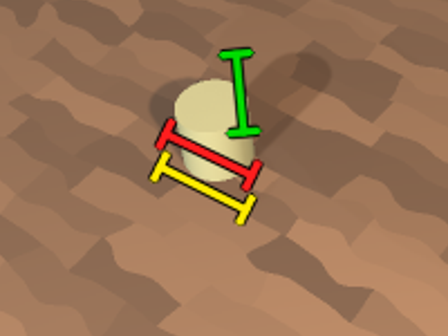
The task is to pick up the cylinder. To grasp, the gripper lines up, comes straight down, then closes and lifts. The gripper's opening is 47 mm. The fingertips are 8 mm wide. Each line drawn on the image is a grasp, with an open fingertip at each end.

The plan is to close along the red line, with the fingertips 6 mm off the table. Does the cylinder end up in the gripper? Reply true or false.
true
